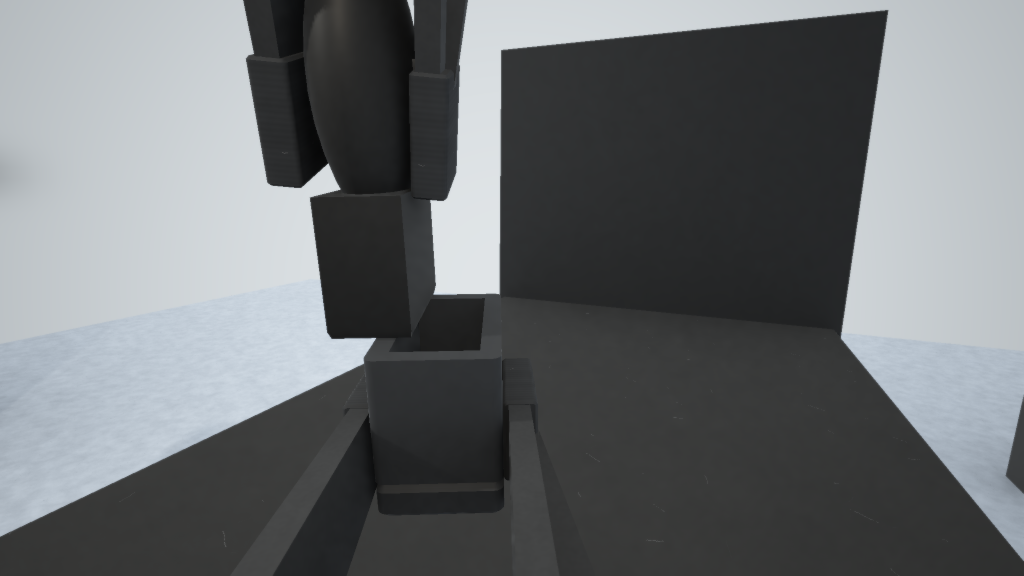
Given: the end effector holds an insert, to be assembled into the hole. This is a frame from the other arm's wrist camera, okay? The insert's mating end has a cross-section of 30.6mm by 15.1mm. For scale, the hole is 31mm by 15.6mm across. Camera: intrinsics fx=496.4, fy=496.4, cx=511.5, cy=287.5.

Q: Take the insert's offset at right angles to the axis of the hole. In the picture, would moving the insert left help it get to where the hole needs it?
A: No

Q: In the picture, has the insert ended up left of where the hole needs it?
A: Yes

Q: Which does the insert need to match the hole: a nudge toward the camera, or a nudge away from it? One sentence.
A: It needs a nudge toward the camera.

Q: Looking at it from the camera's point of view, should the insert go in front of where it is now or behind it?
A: front

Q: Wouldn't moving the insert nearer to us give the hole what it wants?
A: Yes
